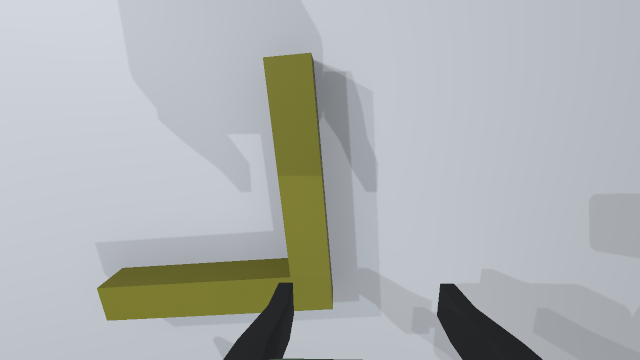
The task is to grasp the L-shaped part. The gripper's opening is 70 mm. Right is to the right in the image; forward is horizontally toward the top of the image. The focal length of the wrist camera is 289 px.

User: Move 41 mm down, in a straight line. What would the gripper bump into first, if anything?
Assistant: The L-shaped part

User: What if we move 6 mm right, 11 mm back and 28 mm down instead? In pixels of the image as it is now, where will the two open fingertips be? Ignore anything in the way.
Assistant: (309, 284) and (429, 285)

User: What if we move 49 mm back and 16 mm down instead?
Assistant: (298, 353) and (419, 355)
